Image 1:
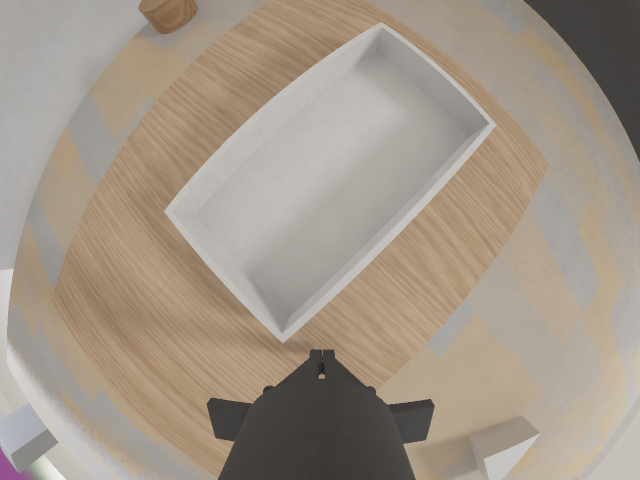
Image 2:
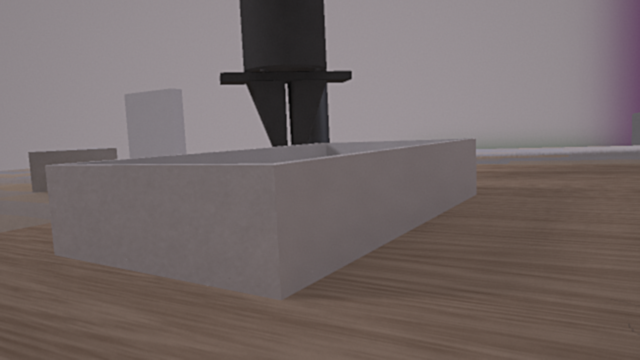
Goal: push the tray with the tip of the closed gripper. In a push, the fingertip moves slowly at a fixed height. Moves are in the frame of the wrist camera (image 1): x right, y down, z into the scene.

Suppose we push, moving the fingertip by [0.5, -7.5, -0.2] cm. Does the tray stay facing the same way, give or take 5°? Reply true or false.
false

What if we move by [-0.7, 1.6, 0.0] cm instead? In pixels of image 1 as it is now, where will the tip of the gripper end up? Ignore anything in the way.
[311, 377]
